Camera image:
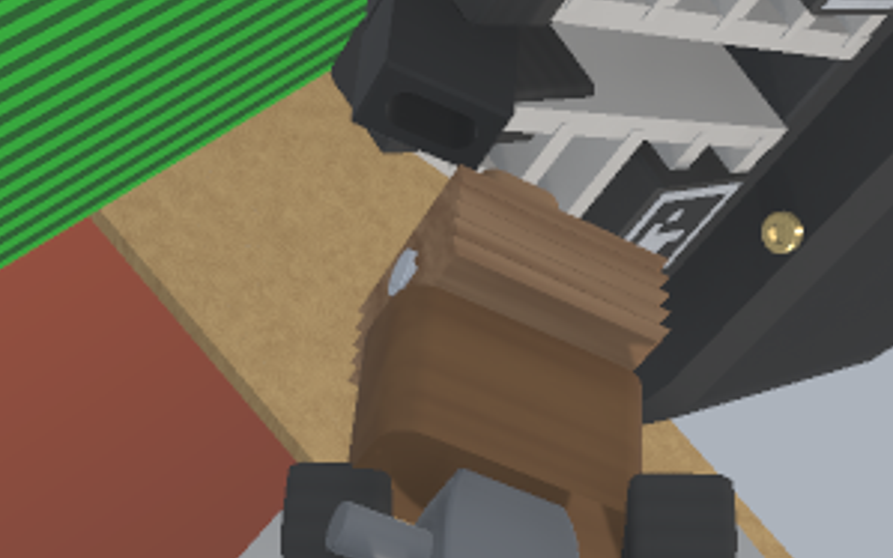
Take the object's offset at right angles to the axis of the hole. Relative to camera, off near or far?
Far

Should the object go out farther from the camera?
No

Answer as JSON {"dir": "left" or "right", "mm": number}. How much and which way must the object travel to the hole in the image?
{"dir": "left", "mm": 7.9}

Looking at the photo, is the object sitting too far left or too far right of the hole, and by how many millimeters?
Too far right, 7.9 mm
